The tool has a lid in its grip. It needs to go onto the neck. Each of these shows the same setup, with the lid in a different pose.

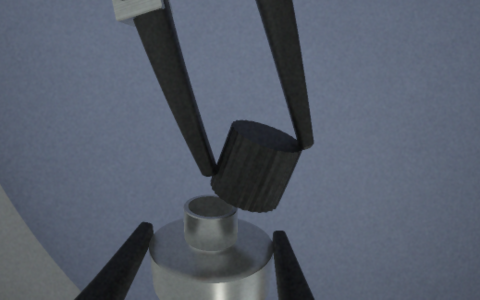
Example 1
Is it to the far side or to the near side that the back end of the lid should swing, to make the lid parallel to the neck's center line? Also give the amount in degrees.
Far side, 3.9 degrees
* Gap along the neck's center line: 6 mm

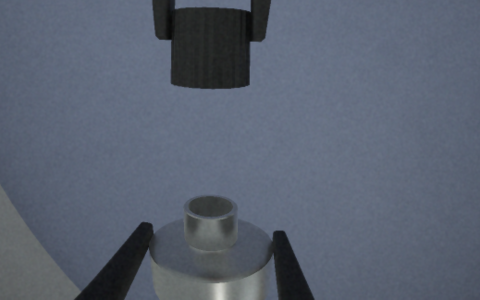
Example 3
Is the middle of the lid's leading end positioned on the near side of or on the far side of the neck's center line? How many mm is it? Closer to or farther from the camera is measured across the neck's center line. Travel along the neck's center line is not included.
Near side, 3 mm
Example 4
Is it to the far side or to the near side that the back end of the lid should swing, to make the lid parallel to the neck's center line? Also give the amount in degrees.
0.0 degrees
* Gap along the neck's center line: 48 mm

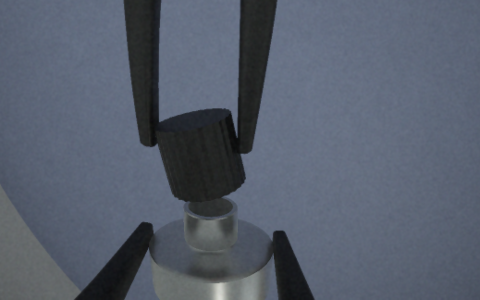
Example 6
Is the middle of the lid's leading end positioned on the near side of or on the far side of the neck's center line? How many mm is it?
Near side, 5 mm
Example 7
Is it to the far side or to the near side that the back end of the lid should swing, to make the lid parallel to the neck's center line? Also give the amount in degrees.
Far side, 0.6 degrees
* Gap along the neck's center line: 12 mm

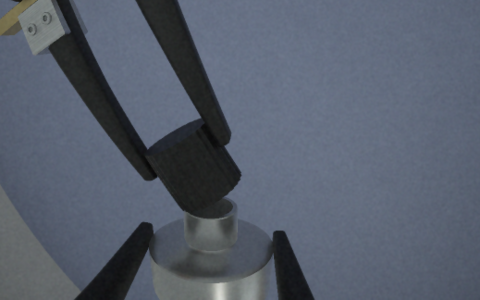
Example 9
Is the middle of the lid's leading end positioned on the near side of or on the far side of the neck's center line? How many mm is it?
0 mm
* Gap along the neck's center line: 7 mm

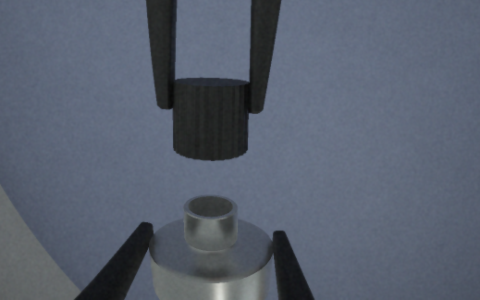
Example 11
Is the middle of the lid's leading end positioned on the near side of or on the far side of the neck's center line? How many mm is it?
0 mm
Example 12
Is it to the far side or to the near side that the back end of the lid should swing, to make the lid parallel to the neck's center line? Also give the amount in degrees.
0.0 degrees
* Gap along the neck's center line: 24 mm

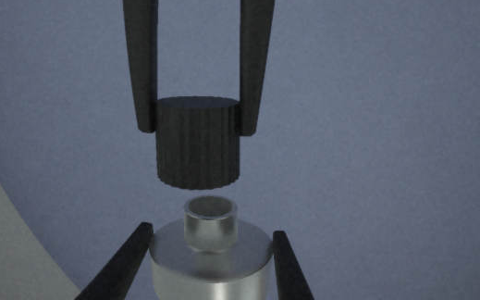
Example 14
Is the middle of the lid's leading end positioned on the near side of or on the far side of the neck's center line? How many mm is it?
Near side, 12 mm
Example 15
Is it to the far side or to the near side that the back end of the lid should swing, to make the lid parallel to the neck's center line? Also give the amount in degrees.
Near side, 1.8 degrees
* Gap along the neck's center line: 19 mm

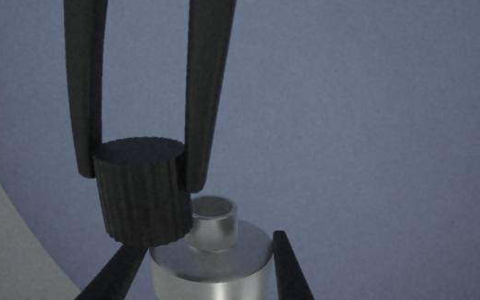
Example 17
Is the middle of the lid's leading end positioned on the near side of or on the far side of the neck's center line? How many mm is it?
Near side, 24 mm
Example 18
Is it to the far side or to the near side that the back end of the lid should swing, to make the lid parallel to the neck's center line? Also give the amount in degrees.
Near side, 0.9 degrees
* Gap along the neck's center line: 7 mm

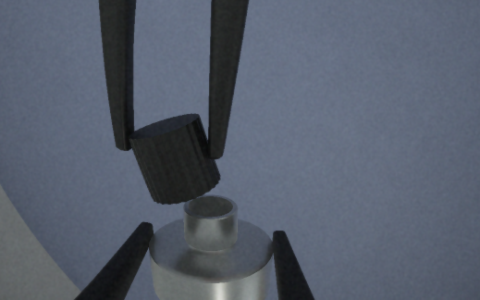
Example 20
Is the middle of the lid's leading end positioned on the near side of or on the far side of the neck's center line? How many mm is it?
Near side, 1 mm
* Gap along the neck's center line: 9 mm
